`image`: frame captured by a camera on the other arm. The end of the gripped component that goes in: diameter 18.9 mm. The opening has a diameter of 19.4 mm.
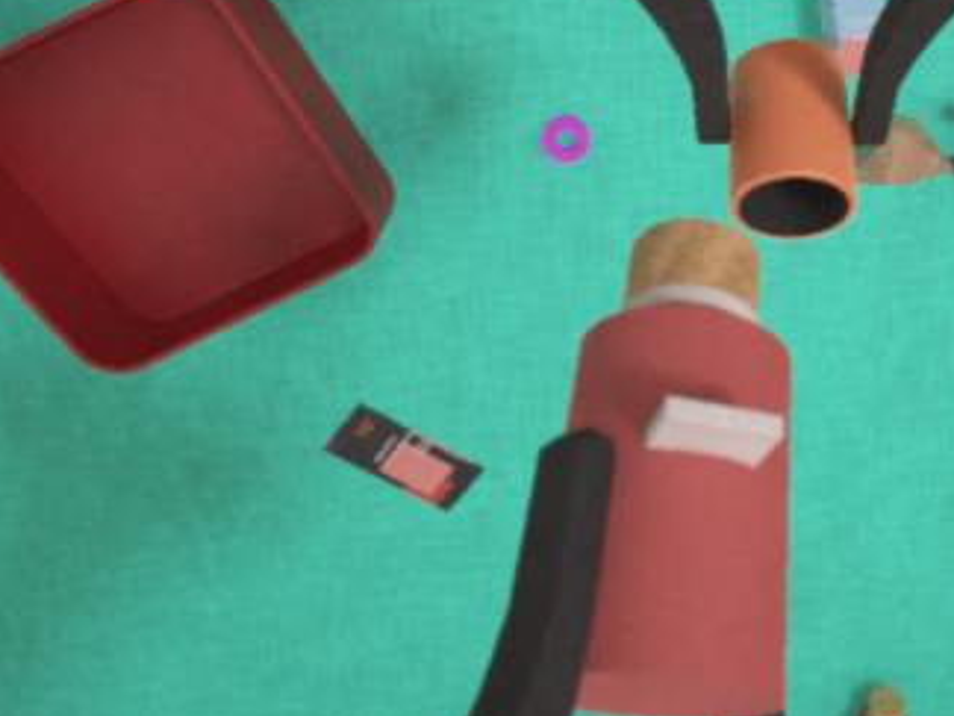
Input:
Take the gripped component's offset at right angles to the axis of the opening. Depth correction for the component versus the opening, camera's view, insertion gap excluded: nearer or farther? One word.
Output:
farther

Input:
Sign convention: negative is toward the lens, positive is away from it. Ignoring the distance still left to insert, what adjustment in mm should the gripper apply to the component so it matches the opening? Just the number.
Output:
15.7

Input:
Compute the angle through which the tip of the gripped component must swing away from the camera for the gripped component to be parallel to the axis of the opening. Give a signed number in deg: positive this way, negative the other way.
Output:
-5

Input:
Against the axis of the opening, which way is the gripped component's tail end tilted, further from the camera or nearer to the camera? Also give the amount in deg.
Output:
Nearer, 5°

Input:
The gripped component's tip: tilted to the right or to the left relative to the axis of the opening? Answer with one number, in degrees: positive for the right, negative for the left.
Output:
3

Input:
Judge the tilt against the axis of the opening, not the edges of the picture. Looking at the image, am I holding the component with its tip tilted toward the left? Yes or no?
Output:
No
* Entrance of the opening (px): (793, 208)
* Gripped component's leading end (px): (696, 254)
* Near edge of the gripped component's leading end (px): (693, 218)
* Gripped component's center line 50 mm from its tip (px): (659, 628)
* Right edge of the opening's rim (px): (850, 207)
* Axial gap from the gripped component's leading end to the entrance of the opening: 17.5 mm
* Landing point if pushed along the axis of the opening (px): (698, 156)
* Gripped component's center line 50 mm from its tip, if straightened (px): (687, 635)
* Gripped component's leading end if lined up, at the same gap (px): (797, 301)
